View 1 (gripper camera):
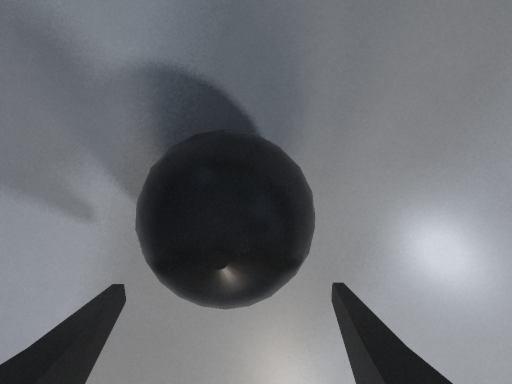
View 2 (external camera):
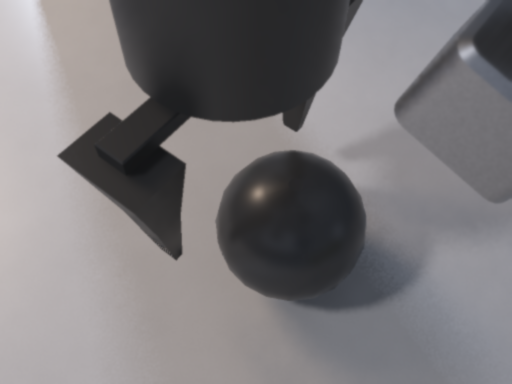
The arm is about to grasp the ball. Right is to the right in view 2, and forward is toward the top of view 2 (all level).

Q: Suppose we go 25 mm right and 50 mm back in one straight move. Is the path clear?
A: No
